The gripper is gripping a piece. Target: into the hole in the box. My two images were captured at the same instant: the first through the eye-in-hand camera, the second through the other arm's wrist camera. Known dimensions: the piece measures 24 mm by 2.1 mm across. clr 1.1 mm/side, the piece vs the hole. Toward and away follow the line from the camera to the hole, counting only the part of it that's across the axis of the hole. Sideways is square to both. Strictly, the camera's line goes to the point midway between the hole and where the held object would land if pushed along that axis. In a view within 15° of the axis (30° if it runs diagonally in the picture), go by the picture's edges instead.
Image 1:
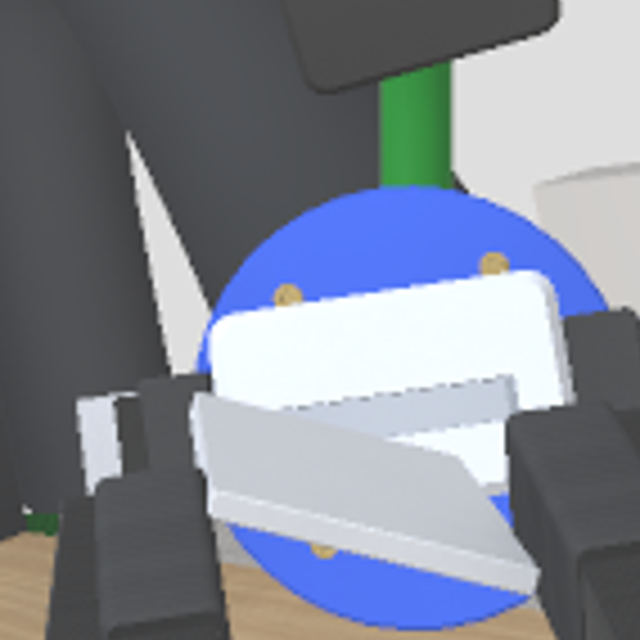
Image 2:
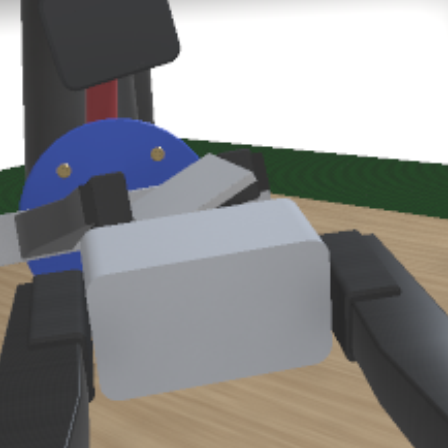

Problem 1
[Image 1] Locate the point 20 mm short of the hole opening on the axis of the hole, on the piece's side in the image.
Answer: [393, 414]

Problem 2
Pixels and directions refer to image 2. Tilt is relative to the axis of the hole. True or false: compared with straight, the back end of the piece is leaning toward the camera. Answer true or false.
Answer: false

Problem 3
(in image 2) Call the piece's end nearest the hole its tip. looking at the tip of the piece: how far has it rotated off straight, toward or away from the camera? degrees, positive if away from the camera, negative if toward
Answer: -12°

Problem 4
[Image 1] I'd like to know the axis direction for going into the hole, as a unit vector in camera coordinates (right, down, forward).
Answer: [0.07, 0.16, 0.98]

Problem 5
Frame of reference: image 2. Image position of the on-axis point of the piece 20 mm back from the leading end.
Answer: [181, 192]

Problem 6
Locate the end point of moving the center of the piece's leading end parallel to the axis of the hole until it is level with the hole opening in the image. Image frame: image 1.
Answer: [329, 432]

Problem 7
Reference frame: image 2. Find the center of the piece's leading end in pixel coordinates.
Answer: [205, 209]

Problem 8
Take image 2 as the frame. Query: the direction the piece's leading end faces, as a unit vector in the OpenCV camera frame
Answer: [0.22, 0.08, -0.97]

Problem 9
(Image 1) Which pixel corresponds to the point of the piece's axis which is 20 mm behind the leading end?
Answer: [353, 497]

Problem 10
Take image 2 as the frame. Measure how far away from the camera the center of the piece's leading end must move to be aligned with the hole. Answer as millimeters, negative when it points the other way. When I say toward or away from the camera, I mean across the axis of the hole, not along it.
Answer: -3

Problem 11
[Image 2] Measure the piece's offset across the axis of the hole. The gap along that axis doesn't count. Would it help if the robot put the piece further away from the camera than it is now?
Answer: No

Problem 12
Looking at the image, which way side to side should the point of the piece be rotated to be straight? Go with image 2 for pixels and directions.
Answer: Left

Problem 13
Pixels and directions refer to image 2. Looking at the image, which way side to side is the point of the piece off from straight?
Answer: Right

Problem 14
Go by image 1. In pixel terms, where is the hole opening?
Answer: [389, 415]

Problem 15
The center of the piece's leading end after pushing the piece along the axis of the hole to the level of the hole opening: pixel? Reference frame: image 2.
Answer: [235, 273]

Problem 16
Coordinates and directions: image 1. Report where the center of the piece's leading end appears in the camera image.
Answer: [324, 434]

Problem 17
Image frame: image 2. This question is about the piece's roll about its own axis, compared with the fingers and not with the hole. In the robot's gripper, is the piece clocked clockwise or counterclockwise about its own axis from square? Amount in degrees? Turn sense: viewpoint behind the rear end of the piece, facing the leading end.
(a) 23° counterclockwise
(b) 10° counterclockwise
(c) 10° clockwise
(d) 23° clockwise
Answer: d

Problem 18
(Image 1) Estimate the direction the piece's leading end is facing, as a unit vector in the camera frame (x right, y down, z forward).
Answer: [-0.06, -0.07, 1.00]

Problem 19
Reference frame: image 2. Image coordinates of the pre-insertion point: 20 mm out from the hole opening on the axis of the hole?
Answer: [178, 221]

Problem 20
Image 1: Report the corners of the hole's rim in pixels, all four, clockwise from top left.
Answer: [259, 412], [514, 374], [521, 418], [265, 455]

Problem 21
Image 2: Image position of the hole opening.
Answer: [198, 275]

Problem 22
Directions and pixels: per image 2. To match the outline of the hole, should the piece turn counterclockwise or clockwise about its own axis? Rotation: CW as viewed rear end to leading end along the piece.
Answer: Counterclockwise
